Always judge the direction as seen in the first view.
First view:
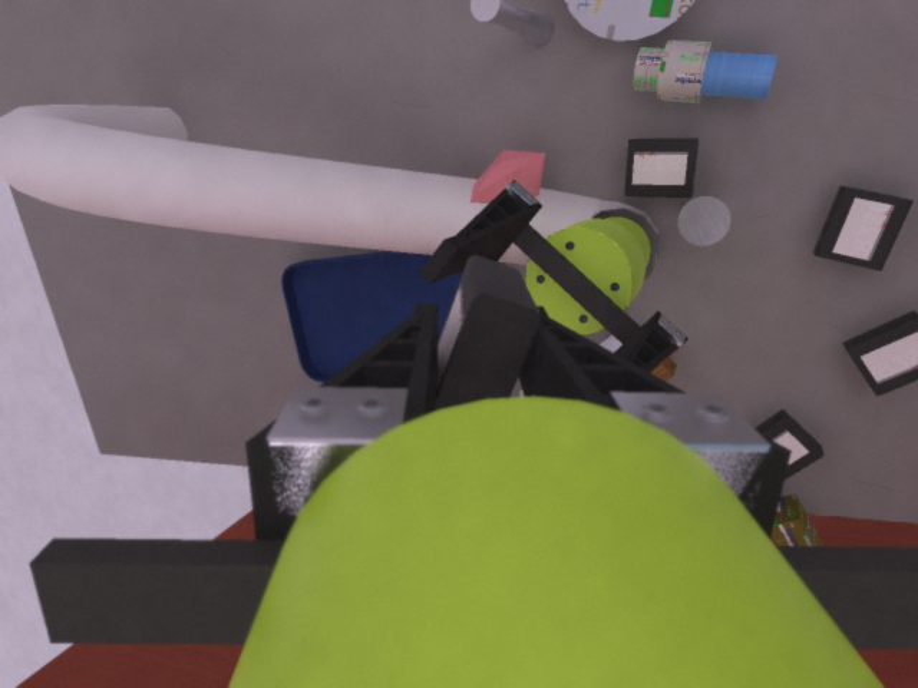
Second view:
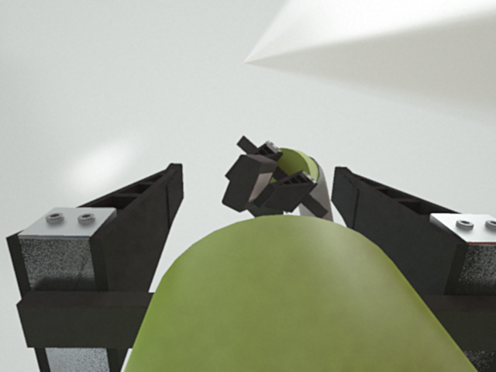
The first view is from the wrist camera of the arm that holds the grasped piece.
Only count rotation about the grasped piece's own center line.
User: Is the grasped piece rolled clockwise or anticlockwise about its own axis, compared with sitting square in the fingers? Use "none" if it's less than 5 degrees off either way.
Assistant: Clockwise

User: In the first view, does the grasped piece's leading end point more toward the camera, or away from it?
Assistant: Away
